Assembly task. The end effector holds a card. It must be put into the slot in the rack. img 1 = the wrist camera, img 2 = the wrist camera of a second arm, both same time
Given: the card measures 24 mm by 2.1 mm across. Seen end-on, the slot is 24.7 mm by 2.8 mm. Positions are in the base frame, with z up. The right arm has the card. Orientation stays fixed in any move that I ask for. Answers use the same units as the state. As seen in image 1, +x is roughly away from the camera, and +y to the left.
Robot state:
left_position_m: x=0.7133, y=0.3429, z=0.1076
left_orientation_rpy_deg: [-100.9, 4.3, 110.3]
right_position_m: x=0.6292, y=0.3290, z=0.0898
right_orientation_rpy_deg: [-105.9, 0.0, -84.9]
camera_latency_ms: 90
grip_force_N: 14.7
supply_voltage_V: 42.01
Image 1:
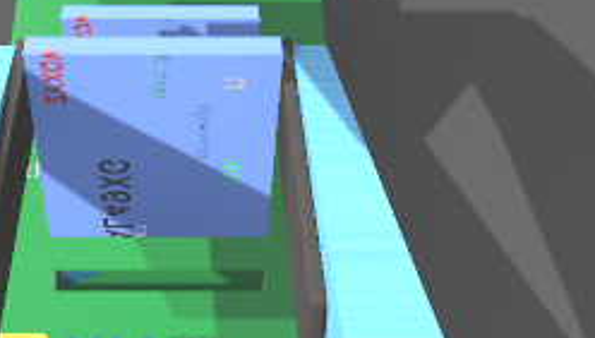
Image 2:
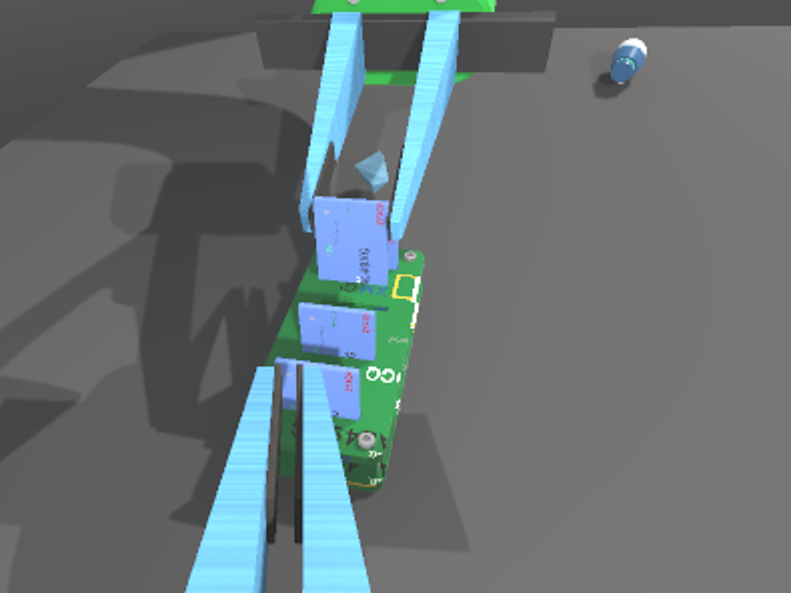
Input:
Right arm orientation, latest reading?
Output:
[-105.9, 0.0, -84.9]
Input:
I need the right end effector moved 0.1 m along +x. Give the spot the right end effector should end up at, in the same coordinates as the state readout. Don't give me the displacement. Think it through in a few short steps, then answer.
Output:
Now at x=0.6292, y=0.3290, z=0.0898
Move by x=0.1000, y=0.0000, z=0.0000
x: 0.6292 + 0.1000 = 0.7292
y: 0.3290 + 0.0000 = 0.3290
z: 0.0898 + 0.0000 = 0.0898
So: x=0.7292, y=0.3290, z=0.0898
